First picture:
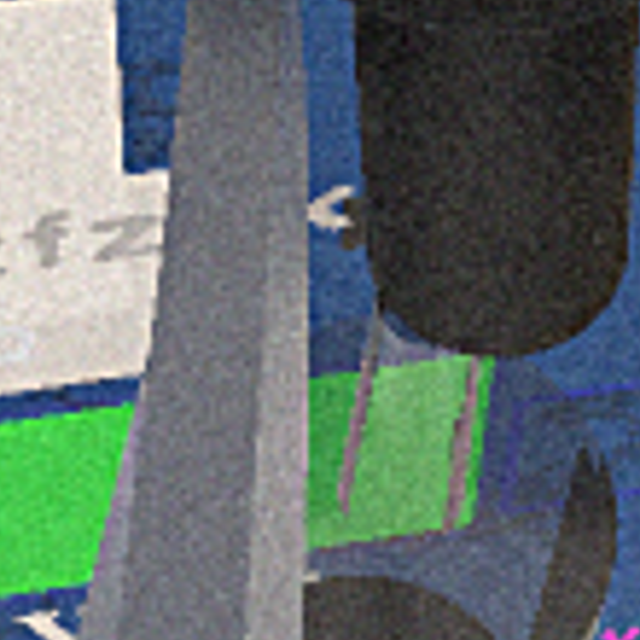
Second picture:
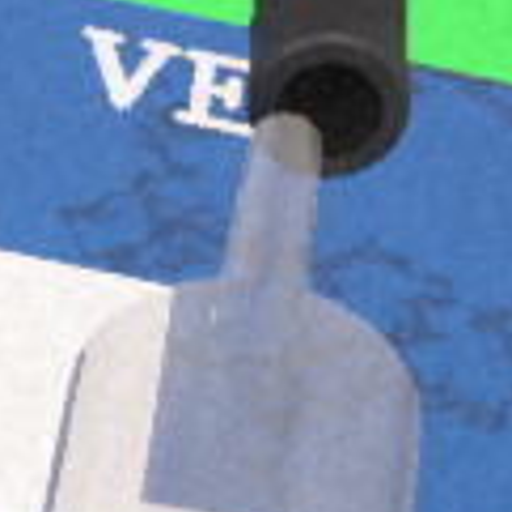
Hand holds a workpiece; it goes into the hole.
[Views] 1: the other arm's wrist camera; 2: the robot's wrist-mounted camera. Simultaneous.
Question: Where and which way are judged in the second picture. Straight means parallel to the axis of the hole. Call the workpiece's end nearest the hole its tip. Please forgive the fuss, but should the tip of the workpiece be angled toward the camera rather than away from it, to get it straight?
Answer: No

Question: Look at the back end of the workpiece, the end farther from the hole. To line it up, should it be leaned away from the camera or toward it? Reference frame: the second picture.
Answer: Toward it

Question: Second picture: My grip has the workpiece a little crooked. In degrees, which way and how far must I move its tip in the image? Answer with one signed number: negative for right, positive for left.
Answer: 5°

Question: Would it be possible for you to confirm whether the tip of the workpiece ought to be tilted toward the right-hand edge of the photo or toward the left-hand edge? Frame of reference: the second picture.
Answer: It ought to be tilted toward the left-hand edge.
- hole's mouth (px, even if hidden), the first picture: [497, 248]
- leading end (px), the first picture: [432, 295]
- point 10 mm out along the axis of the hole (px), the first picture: [498, 375]
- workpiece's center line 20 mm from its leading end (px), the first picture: [401, 488]
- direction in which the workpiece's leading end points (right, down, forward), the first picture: [0.07, -0.47, -0.88]
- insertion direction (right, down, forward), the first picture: [-0.01, -0.54, -0.84]
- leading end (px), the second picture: [285, 144]
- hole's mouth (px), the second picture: [328, 111]
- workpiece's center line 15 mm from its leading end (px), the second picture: [259, 314]
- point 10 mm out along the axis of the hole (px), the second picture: [328, 207]
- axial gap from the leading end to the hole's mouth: 3.6 mm
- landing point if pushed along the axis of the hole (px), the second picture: [286, 110]
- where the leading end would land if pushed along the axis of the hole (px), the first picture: [430, 248]

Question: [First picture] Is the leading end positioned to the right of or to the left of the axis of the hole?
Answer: left

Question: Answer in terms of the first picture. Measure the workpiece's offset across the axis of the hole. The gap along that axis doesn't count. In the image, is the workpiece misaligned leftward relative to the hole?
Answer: Yes
